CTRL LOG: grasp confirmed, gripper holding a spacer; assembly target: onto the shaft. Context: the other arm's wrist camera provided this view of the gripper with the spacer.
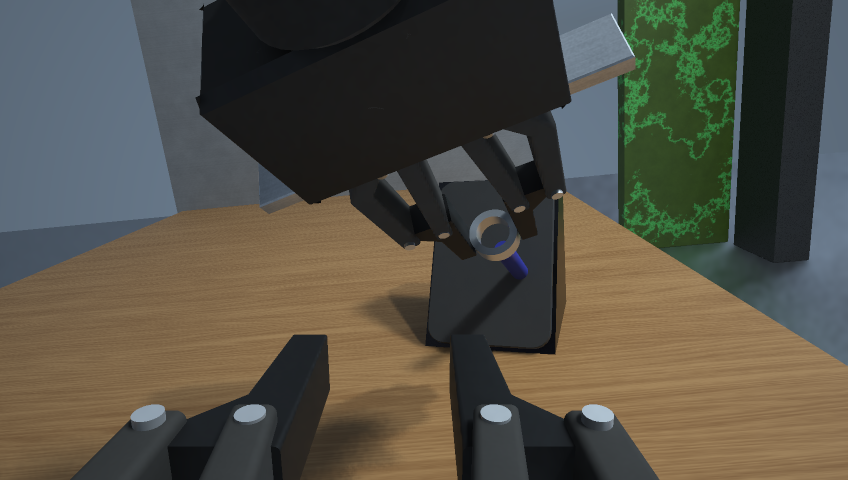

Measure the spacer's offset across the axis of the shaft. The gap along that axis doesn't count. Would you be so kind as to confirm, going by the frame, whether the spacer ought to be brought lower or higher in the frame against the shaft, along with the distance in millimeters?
Higher, 11 mm

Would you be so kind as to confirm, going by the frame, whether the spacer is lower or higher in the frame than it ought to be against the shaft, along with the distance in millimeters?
Lower, 11 mm

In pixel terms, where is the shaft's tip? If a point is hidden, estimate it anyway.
[503, 249]

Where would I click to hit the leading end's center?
[497, 238]

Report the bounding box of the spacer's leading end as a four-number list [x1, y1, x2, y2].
[474, 217, 520, 261]

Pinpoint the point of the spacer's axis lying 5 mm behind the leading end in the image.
[494, 235]

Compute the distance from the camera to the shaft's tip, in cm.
30.1 cm

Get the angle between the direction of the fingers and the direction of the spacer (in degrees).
4°

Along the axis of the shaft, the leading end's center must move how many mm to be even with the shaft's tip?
59 mm

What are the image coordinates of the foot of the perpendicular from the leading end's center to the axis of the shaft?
[479, 218]

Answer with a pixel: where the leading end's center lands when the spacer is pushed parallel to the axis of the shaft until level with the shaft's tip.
[518, 267]
